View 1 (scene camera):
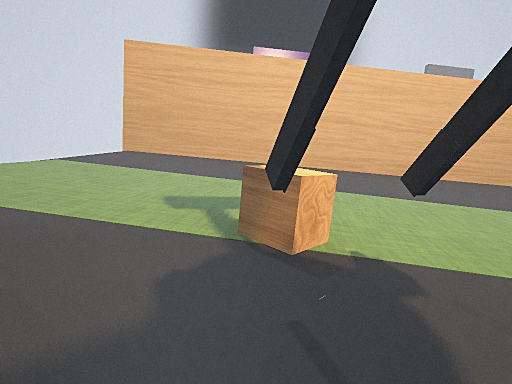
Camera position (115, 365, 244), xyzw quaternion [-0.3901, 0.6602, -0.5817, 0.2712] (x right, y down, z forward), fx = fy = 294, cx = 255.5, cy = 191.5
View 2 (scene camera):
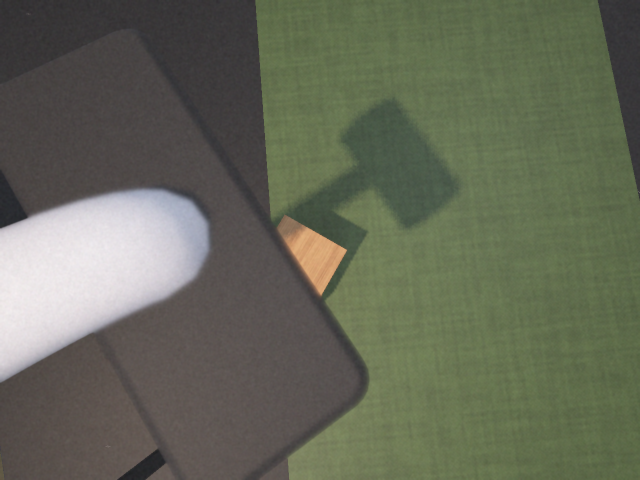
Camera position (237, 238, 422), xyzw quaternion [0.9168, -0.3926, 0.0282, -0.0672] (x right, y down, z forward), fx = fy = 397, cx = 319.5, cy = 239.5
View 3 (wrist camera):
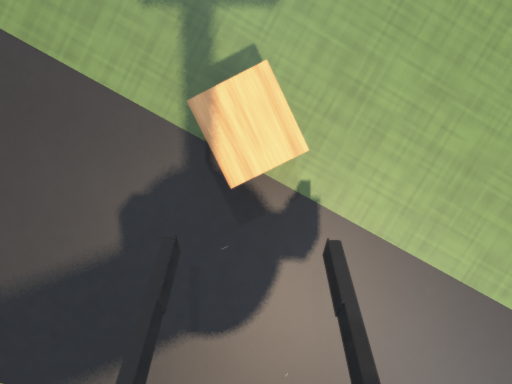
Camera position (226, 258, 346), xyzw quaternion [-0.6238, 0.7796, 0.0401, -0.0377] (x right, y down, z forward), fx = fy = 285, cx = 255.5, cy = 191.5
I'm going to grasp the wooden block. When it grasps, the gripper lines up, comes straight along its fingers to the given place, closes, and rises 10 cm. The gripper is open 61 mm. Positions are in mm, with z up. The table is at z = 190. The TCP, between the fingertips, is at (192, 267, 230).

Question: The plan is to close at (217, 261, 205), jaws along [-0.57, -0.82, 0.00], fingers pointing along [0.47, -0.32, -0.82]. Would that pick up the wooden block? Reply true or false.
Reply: false
